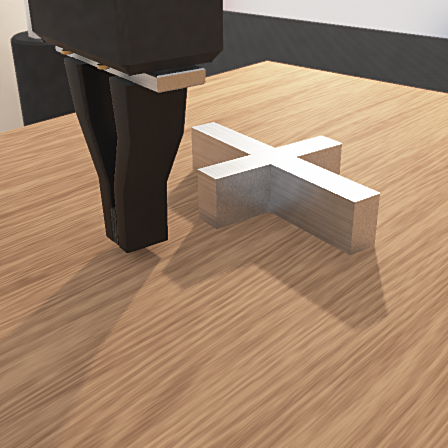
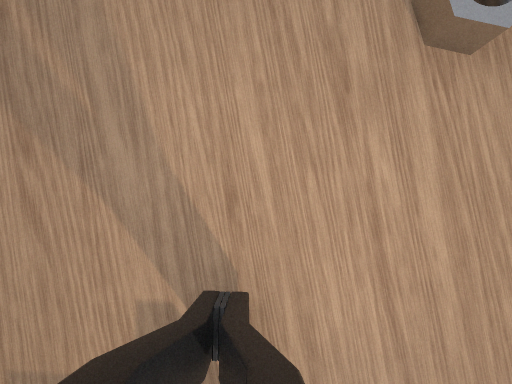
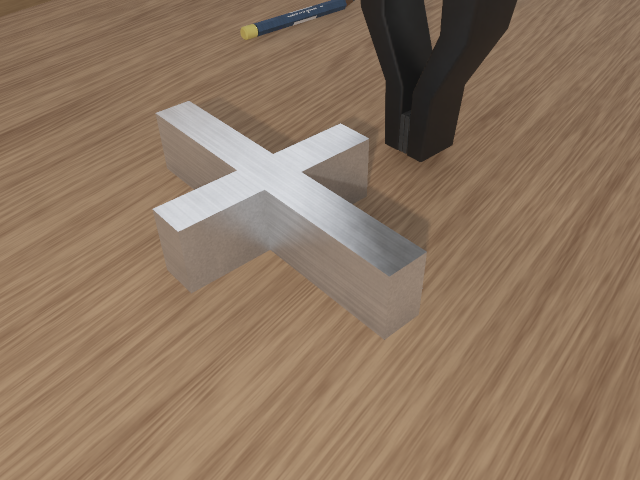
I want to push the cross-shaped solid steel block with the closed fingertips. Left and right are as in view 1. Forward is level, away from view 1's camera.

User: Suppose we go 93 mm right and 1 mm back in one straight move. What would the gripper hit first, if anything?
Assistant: The cross-shaped solid steel block
